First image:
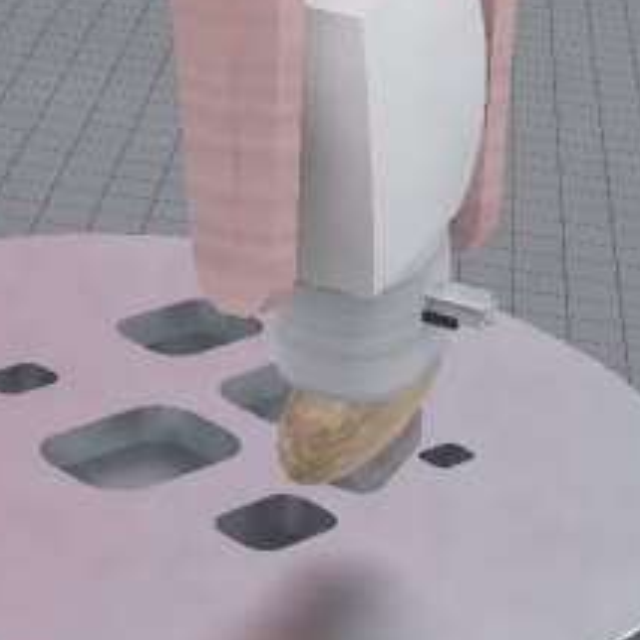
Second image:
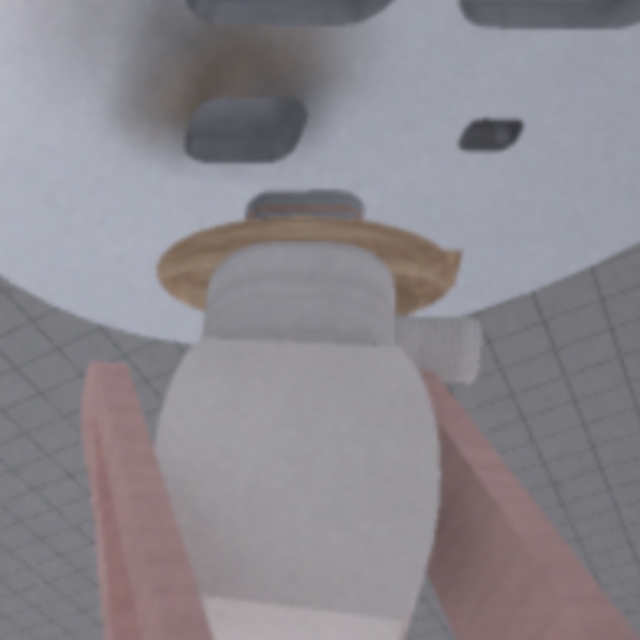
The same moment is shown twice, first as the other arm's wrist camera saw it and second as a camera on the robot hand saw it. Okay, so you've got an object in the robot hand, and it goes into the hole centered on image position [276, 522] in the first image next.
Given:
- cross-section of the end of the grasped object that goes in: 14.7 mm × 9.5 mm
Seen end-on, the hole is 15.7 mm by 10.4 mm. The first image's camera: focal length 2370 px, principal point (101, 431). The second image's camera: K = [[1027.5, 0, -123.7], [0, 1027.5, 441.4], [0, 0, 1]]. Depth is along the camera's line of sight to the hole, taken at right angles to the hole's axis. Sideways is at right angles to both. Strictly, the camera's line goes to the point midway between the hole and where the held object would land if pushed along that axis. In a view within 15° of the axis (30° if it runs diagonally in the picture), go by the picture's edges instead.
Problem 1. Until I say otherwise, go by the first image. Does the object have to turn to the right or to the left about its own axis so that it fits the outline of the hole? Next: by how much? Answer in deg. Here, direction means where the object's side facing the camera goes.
13 degrees left

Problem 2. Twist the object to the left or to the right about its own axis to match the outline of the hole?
left

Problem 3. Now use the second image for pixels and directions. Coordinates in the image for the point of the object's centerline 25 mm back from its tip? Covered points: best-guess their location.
(294, 347)

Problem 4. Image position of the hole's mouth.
(245, 131)

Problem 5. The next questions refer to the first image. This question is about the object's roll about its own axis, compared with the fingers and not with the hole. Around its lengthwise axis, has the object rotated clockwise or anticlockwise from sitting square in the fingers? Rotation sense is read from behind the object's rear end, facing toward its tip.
anticlockwise

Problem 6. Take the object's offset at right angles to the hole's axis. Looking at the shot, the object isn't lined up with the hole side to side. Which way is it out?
Right

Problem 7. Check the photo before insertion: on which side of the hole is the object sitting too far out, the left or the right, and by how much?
The right, 9.9 mm

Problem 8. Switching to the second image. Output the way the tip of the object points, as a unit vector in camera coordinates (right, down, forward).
[0.28, -0.76, 0.59]

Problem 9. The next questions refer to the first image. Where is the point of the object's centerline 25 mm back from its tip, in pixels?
(360, 287)

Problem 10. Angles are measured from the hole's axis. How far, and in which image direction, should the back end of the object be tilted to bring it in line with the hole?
9° to the right

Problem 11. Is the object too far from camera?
Yes

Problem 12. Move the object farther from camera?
No

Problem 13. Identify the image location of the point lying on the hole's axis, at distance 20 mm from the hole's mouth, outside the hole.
(296, 377)

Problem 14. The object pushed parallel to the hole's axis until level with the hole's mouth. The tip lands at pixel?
(356, 526)

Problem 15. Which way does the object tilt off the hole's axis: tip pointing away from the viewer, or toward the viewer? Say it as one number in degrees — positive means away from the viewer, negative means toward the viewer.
12

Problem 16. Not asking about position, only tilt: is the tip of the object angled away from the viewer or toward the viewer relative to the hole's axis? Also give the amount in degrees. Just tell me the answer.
12 degrees away

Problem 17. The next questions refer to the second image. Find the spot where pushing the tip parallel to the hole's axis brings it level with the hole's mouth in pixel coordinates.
(286, 172)

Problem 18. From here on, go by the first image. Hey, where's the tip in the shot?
(367, 456)

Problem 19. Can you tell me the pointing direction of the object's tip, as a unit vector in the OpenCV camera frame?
[0.10, 0.80, 0.60]

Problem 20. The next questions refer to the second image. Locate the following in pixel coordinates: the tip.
(302, 217)
